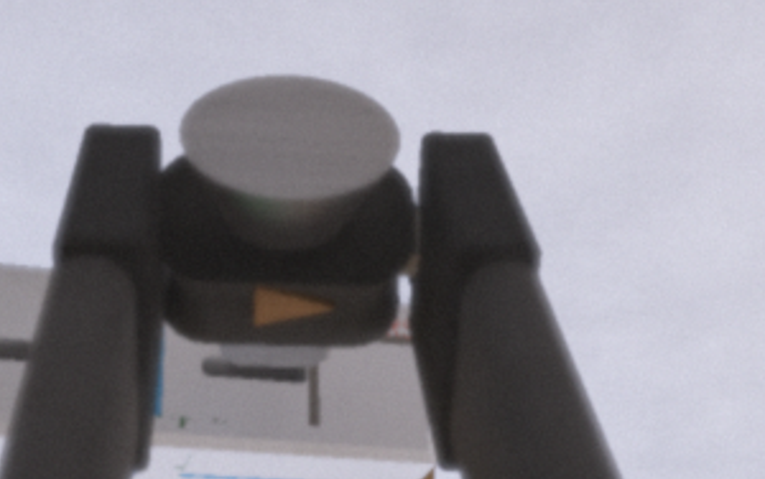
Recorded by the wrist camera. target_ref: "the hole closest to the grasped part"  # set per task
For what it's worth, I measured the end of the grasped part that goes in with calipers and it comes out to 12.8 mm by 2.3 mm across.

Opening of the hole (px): (255,369)
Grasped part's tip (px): (274,359)
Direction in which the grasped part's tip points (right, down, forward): [-0.11, 0.41, 0.90]
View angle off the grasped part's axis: 22.3°
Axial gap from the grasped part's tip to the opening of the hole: 0.7 cm
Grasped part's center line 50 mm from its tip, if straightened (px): (405,153)
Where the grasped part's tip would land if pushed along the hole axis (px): (261,380)

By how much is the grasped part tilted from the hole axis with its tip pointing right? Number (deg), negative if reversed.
11.7

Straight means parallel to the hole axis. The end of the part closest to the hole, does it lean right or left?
It leans right.

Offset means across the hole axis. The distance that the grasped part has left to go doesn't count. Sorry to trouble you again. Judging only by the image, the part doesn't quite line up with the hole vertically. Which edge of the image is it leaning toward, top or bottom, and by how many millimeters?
Bottom, 1 mm

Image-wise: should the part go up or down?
Up

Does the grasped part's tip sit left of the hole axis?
No

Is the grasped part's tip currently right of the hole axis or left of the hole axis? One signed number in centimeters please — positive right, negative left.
0.1
